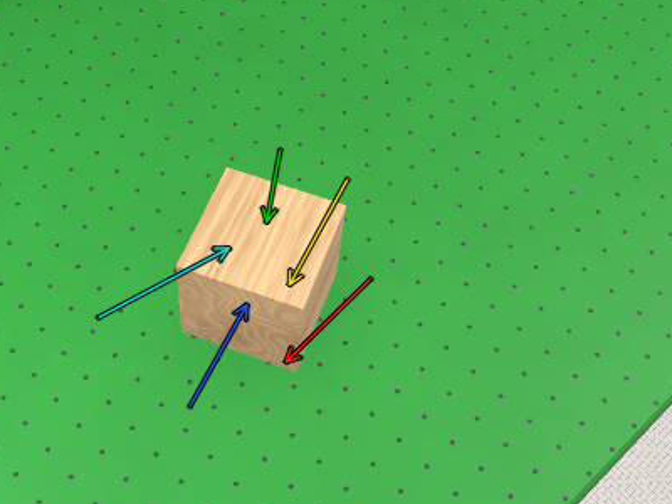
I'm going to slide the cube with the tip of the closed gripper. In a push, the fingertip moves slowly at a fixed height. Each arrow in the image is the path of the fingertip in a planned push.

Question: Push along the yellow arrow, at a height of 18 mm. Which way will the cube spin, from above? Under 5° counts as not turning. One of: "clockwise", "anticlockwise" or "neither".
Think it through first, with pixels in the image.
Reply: The push goes from (347, 179) to (289, 284).
In the image, it goes mostly down.
The center of mass is at (261, 270). Projected to the push's height, it's at (261, 283).
The push's line passes right of the center of mass.
Pushing down, right of the center of mass, turns it clockwise.
Answer: clockwise
